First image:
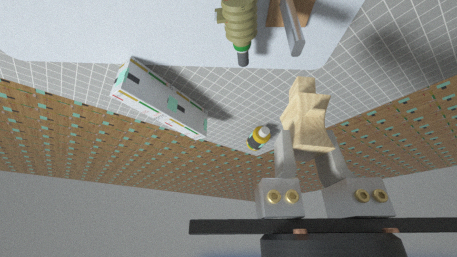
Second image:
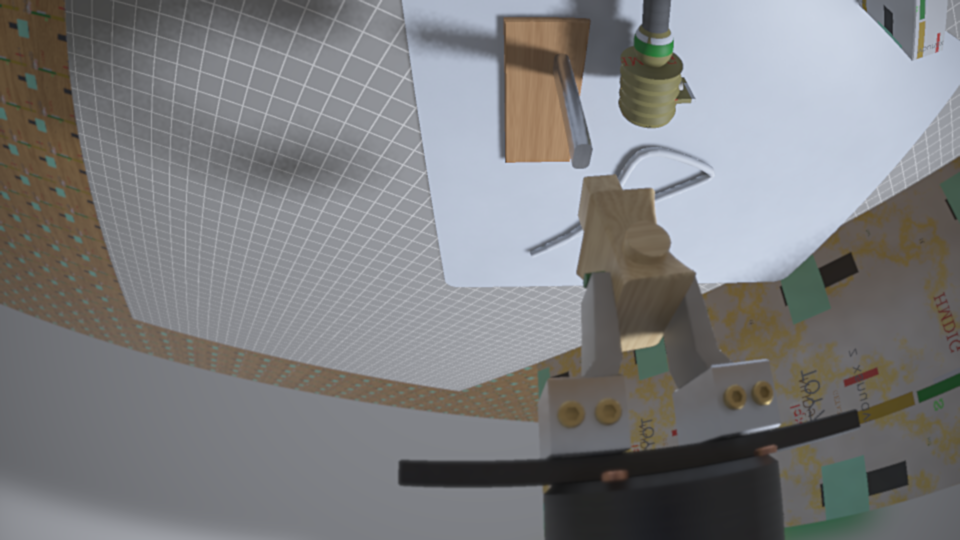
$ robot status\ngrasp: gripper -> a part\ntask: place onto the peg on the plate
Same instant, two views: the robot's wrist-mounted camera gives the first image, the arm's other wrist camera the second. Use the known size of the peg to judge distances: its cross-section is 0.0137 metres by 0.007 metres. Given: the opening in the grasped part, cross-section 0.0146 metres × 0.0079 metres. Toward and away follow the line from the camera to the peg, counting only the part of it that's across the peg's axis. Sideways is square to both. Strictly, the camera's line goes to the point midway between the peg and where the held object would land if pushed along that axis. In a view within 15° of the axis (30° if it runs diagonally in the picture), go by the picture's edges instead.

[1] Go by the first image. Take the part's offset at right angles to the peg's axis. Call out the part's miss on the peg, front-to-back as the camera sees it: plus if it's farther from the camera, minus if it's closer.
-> +7.1 mm

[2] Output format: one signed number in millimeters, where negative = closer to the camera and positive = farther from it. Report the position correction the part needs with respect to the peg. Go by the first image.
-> -7.1

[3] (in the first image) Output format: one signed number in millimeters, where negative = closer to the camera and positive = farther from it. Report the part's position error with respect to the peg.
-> 7.1

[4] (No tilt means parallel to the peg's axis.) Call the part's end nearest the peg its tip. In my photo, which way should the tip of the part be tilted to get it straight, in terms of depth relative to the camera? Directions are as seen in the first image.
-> Away from the camera

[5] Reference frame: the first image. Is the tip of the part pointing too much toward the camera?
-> Yes

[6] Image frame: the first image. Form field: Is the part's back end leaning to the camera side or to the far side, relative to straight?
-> The back end leans 5.0° to the far side.

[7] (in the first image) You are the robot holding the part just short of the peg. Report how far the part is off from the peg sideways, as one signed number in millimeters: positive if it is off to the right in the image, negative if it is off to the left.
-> -3.5 mm

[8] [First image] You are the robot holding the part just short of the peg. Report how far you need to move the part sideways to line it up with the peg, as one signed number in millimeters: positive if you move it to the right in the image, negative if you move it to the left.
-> +3.5 mm

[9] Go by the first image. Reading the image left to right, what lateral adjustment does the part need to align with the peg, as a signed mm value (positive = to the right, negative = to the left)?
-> +3.5 mm

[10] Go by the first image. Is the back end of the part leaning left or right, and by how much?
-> Left, 9.7°

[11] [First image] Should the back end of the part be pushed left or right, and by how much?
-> Right, 9.7°
